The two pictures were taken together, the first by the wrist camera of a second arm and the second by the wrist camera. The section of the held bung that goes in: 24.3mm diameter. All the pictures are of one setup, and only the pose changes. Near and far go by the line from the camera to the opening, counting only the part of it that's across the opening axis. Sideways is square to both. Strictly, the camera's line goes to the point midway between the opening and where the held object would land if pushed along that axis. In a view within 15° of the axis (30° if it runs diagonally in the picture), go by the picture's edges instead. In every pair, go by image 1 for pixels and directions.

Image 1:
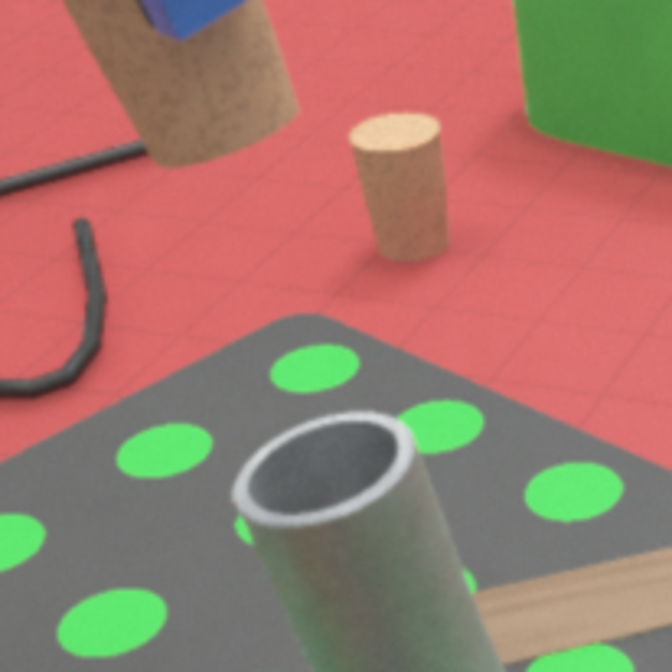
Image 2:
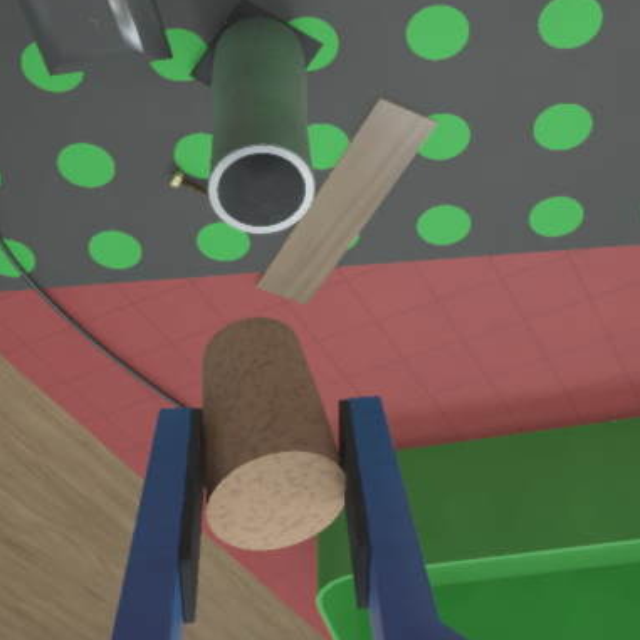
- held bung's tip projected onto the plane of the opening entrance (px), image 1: [356, 457]

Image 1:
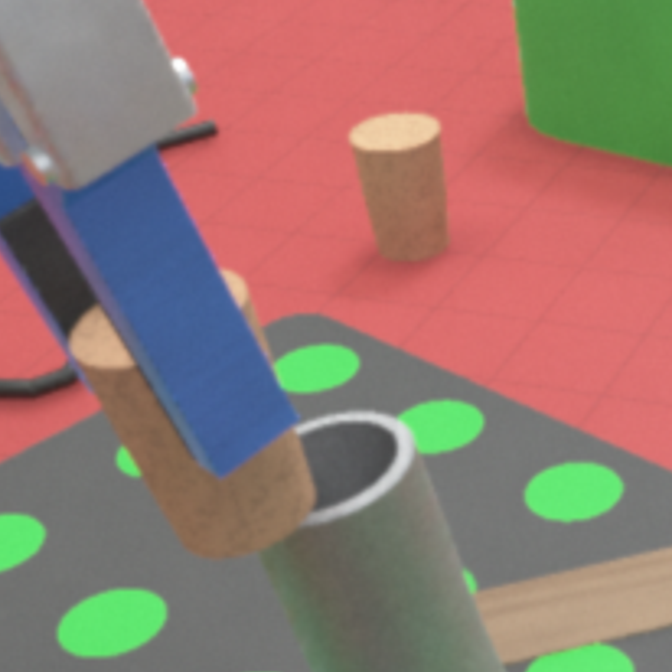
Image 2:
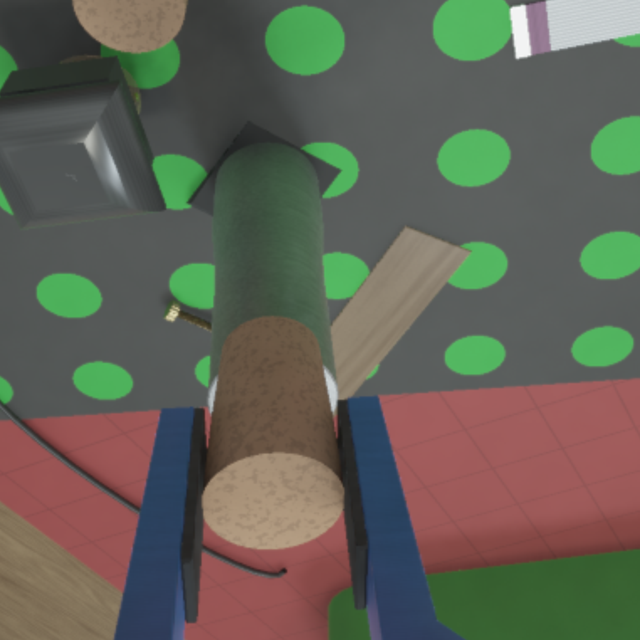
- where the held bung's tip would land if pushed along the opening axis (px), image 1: [248, 514]

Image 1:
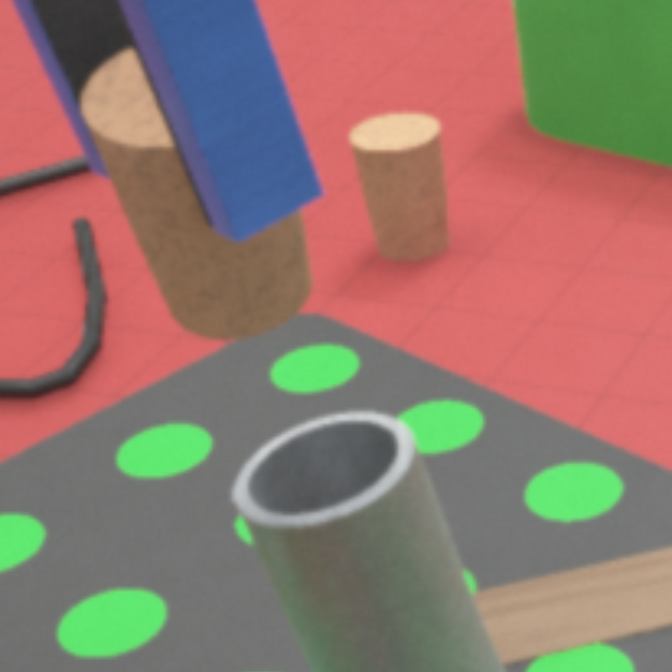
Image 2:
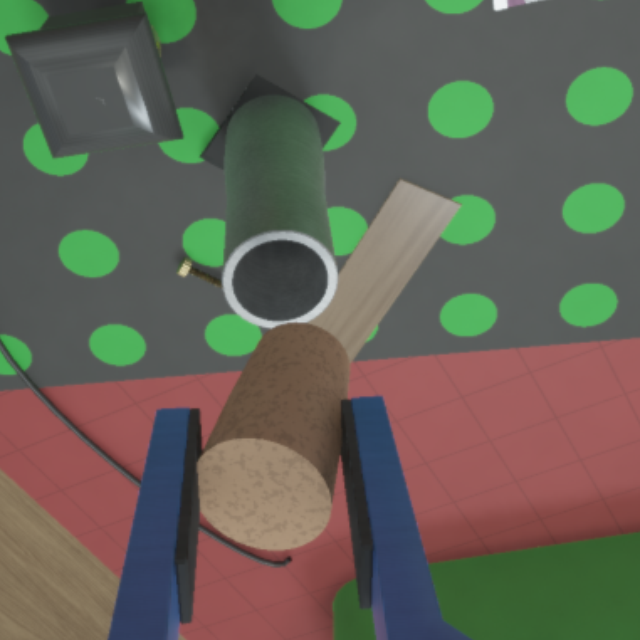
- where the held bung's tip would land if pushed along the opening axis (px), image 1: [310, 458]
